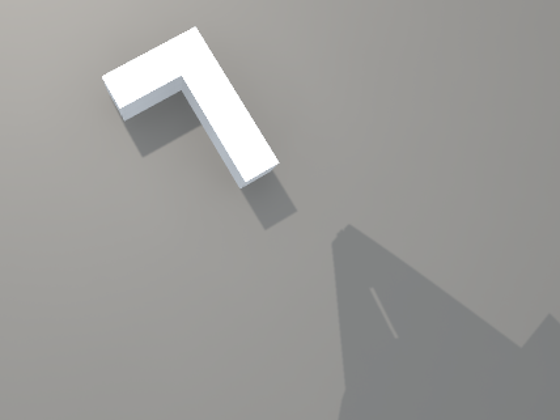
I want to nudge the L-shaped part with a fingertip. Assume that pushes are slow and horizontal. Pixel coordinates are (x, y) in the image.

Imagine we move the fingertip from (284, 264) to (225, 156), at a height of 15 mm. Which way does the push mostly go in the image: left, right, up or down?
up

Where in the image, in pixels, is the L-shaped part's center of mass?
(195, 101)

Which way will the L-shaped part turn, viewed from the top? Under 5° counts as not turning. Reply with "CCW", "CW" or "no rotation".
no rotation
